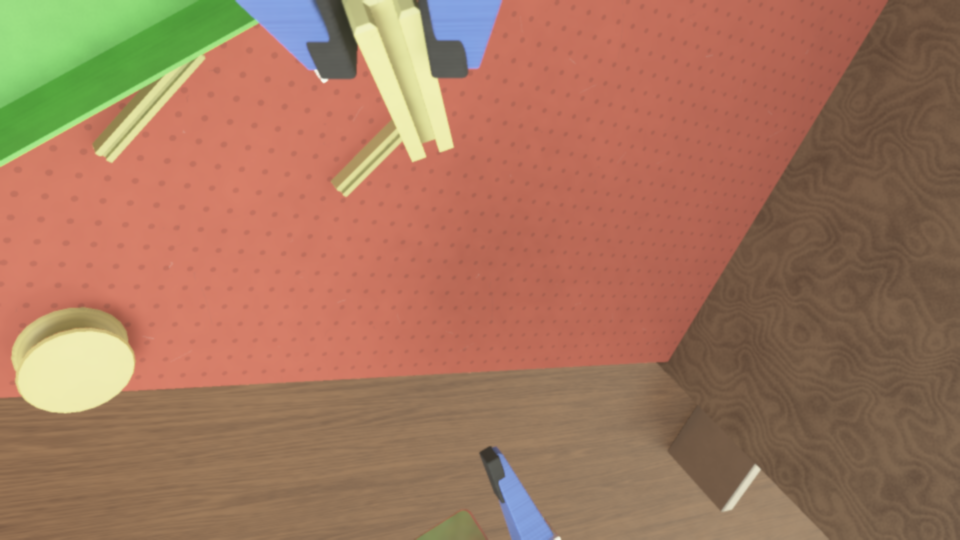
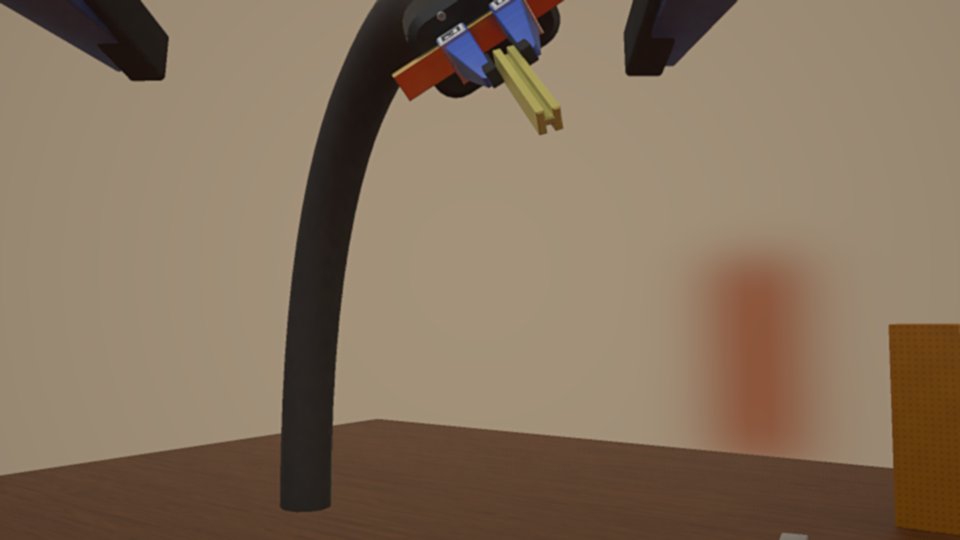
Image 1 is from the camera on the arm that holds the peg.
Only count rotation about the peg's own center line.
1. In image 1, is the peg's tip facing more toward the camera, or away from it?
Away
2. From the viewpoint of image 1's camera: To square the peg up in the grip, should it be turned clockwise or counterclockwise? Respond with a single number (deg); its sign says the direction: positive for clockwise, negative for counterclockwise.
+19
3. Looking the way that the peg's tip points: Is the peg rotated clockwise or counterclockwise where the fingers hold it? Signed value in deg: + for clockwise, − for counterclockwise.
-19
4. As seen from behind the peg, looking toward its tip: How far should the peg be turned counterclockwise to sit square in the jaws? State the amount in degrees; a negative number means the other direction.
-19
